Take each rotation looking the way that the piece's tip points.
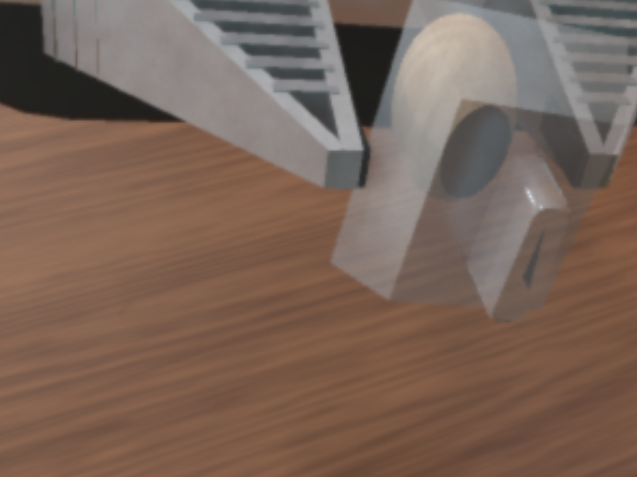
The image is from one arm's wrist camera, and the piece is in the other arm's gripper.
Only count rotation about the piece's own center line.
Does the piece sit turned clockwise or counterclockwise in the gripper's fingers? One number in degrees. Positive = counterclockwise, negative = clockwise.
8

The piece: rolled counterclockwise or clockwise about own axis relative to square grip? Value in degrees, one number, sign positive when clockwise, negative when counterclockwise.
-8
